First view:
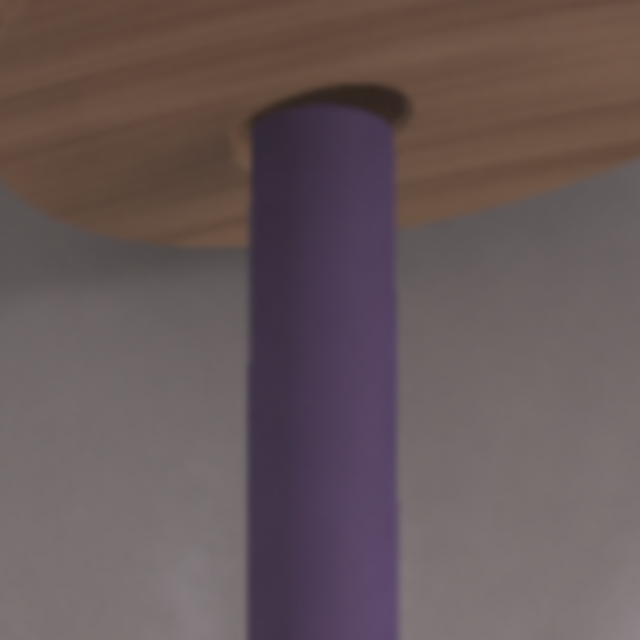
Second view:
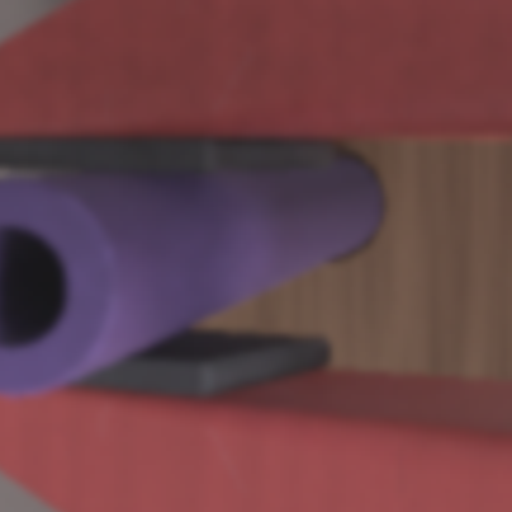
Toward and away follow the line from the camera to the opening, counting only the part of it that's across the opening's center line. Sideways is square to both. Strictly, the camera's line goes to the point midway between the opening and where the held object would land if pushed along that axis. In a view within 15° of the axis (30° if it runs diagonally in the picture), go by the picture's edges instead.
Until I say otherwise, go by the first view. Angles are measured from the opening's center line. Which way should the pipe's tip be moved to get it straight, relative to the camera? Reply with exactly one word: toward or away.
toward
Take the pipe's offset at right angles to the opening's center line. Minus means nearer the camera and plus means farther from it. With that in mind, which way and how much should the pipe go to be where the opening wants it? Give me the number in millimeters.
+1.7 mm
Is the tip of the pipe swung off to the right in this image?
Yes.
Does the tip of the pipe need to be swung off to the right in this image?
No.
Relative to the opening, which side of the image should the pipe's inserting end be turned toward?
Left
